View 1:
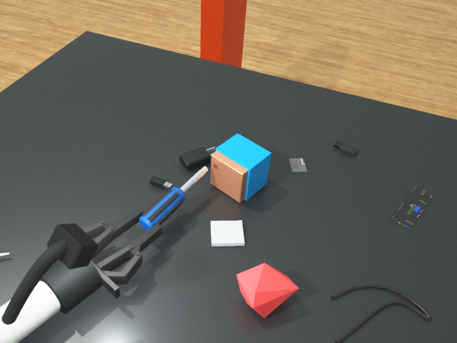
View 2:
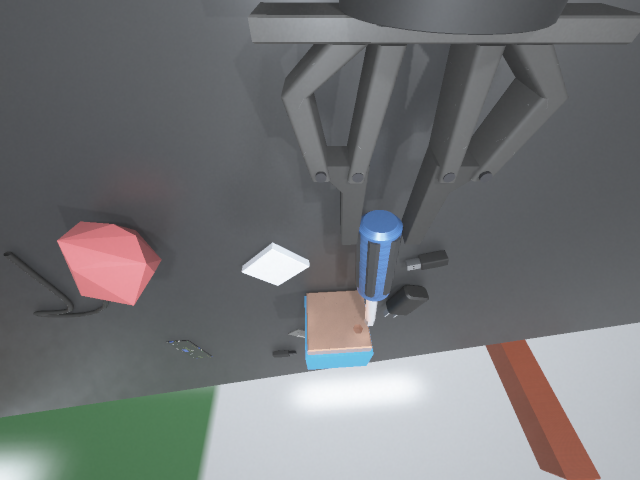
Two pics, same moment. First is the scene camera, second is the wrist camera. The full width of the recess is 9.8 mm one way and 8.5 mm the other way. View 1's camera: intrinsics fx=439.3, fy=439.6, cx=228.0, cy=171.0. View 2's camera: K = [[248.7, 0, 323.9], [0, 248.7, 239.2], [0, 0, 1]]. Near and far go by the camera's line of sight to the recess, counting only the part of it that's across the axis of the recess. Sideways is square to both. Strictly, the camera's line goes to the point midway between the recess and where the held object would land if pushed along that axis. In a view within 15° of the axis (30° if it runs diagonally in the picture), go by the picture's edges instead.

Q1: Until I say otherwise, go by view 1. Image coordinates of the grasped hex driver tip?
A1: [206, 168]
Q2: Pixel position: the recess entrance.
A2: [216, 167]
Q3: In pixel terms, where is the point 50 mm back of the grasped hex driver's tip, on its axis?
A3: [183, 189]
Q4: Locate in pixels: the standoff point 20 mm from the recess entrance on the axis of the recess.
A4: [206, 173]
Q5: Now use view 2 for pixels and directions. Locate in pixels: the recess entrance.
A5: [357, 328]
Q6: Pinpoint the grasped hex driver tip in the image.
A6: [369, 322]
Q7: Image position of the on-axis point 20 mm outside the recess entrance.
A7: [360, 321]
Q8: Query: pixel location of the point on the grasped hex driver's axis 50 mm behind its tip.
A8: [372, 293]
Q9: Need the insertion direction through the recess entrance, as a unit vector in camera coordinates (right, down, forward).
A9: [0.00, 0.63, 0.78]
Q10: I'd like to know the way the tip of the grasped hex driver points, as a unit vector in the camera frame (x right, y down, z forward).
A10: [0.08, 0.68, 0.73]
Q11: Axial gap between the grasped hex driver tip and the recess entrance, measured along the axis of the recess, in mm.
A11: 10 mm
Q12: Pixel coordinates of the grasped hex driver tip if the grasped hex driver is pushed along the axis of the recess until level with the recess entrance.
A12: [368, 326]
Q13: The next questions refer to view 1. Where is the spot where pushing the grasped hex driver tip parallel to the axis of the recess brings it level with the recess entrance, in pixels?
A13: [210, 164]
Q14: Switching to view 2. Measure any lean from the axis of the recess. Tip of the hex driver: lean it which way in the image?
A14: Left
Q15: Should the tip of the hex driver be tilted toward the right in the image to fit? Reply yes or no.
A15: no
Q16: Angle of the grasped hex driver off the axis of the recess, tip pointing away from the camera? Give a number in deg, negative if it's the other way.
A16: -2
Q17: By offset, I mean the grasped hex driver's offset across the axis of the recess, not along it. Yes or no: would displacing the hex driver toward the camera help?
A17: Yes
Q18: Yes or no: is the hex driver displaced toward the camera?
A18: No
